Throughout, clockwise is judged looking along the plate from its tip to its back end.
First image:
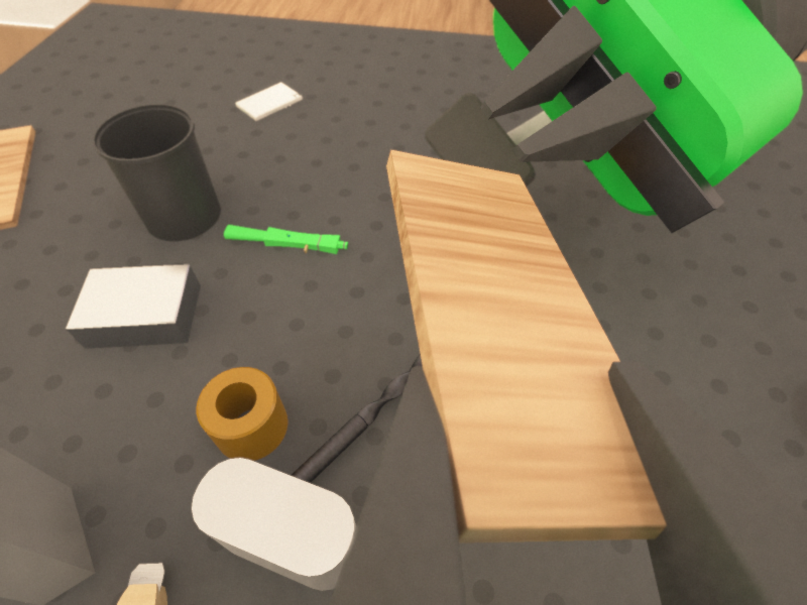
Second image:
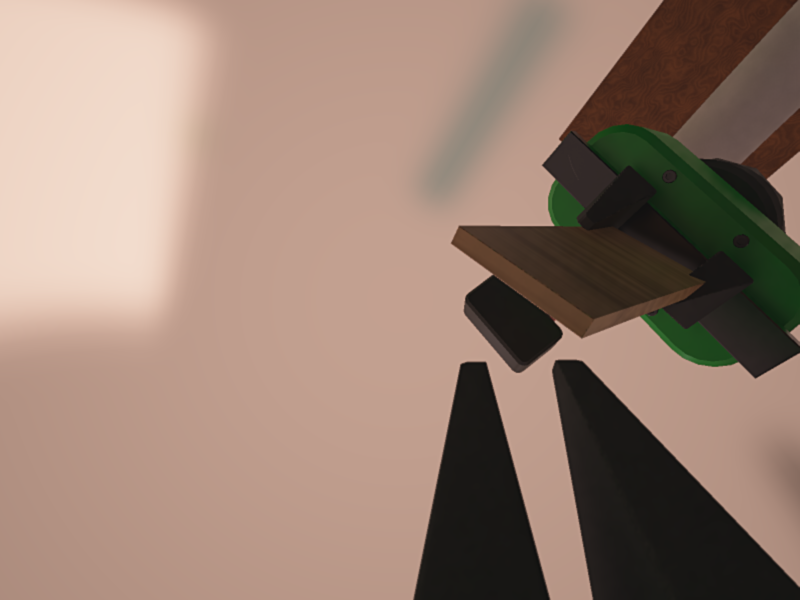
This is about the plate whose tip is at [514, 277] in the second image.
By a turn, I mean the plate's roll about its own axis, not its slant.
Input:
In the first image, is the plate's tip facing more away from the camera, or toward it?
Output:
away
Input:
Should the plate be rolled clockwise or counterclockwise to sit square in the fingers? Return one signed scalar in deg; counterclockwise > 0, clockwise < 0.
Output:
-16
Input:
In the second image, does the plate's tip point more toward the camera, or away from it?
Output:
toward
